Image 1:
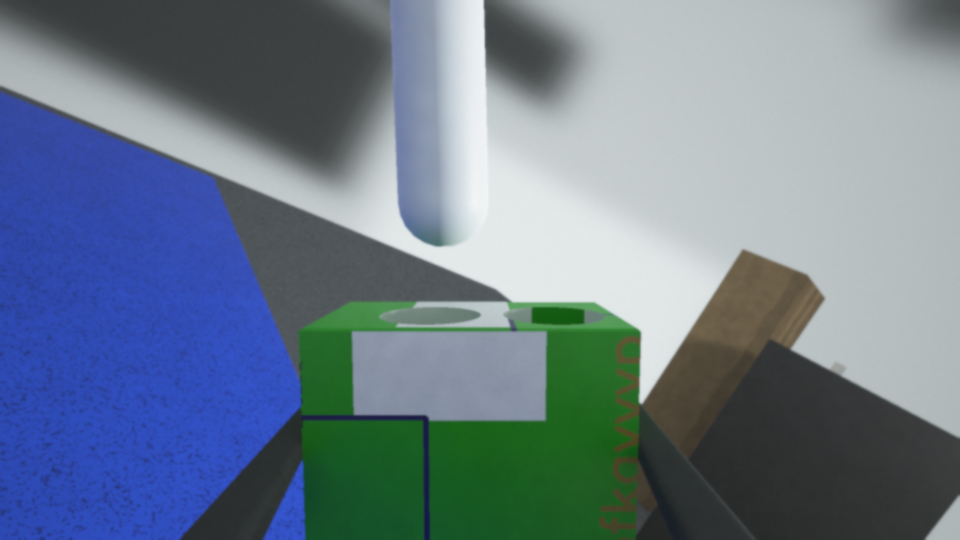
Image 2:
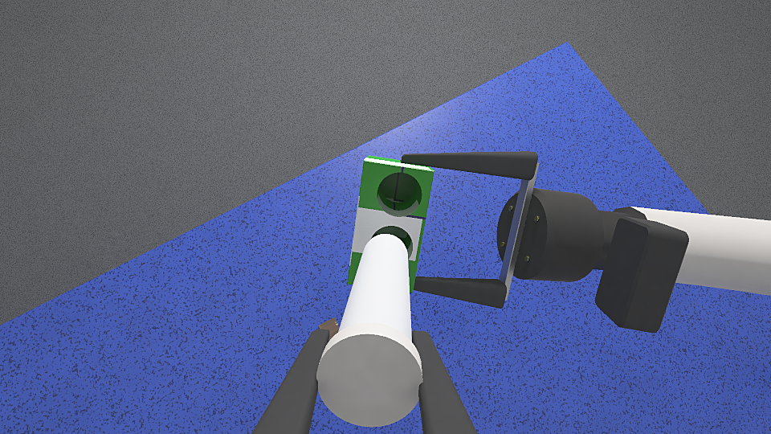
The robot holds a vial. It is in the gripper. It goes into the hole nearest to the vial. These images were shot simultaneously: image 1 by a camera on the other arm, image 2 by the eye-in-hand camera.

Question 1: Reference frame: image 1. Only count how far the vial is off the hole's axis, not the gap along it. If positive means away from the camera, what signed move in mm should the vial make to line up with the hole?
-4 mm
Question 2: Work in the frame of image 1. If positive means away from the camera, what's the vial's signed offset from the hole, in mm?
+4 mm
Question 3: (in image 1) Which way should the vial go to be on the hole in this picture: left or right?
left
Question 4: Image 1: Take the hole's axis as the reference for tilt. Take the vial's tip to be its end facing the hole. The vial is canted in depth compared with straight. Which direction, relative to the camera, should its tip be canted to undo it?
Away from the camera
